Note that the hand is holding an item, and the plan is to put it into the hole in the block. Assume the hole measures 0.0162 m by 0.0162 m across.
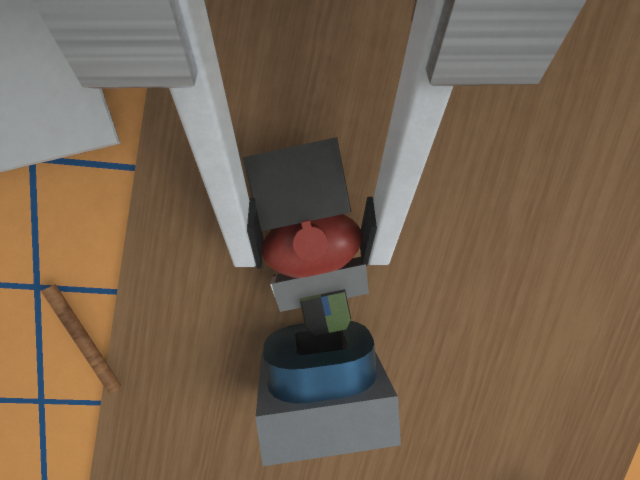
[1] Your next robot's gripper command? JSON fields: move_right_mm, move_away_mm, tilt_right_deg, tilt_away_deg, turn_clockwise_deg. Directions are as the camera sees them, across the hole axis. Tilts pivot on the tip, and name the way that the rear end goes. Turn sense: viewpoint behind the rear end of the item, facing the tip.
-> {"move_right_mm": -3.6, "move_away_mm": 1.6, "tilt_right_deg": 6, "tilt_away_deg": 0, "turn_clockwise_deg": -4}

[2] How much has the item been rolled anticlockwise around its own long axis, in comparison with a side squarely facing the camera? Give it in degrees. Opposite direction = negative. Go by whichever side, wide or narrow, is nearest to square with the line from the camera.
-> -2

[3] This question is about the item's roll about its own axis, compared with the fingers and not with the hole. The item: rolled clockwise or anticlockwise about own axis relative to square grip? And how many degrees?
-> 0°
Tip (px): (329, 325)
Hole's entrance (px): (319, 340)
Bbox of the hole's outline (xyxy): [294, 326, 348, 355]
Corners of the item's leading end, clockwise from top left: (313, 321), (344, 315), (347, 329), (313, 335)
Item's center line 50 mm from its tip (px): (296, 172)
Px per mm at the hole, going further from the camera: 1.4
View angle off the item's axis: 65°
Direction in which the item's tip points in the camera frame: [0.20, 0.96, 0.20]

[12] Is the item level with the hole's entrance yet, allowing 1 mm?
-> No
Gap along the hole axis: 5.7 mm
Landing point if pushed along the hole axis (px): (331, 341)
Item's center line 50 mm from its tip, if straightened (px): (314, 169)
